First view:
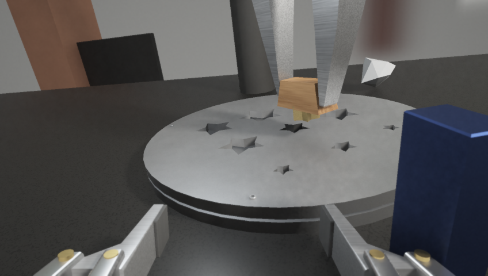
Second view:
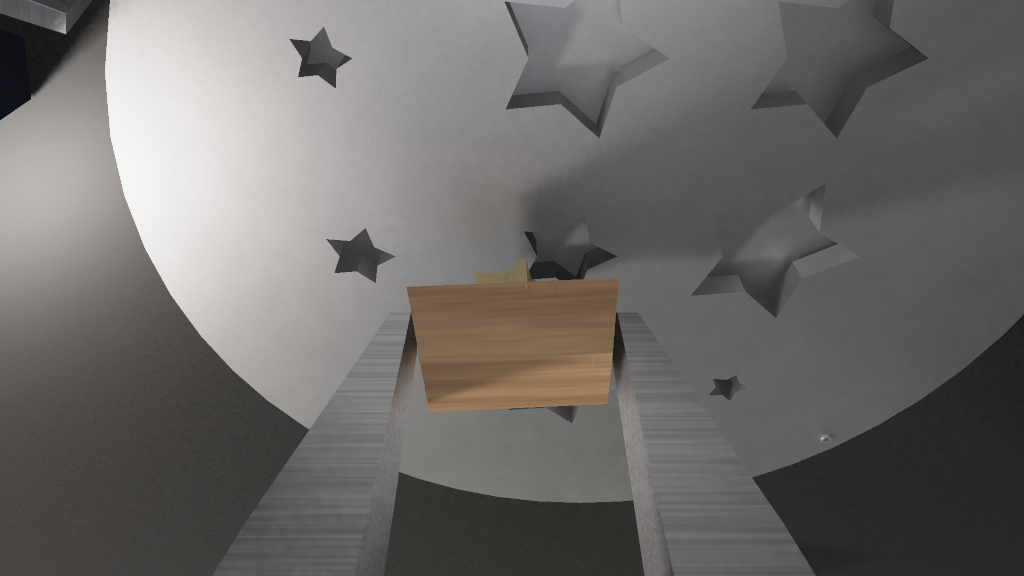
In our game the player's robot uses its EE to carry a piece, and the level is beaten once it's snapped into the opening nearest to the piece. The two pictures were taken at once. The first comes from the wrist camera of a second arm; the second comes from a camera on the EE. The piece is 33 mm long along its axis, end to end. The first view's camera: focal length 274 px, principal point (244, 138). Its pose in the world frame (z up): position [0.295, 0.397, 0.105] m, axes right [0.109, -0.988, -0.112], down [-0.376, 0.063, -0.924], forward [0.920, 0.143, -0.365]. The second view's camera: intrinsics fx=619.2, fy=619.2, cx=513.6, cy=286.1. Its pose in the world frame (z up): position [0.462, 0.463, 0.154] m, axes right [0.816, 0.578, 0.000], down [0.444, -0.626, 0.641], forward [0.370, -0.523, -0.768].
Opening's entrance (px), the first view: (294, 127)
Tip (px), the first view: (306, 118)
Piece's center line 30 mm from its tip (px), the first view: (304, 83)
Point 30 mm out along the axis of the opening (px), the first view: (292, 95)
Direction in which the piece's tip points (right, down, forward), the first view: [0.13, 0.93, 0.34]
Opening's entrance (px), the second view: (565, 256)
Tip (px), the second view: (512, 289)
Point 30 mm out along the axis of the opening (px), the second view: (573, 332)
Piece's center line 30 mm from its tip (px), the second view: (517, 374)
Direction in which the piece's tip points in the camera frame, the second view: [-0.04, -0.64, 0.77]
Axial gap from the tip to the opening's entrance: 11.6 mm
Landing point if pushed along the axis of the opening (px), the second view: (512, 262)
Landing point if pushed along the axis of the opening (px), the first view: (306, 130)
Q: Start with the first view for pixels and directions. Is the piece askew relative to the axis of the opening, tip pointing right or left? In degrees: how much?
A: Right, 2°
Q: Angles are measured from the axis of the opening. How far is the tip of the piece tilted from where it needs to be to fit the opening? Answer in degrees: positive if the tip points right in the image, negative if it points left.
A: +2°
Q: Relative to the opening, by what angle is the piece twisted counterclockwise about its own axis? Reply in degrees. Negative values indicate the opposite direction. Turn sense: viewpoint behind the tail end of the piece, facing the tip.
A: +2
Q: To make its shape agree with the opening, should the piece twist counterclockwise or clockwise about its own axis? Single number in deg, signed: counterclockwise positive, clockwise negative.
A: -2
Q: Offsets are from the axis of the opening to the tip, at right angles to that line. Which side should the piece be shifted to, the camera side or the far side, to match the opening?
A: The far side, 9.9 mm.
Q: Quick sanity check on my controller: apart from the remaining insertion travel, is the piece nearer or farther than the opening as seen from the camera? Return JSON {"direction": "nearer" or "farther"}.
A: {"direction": "nearer"}
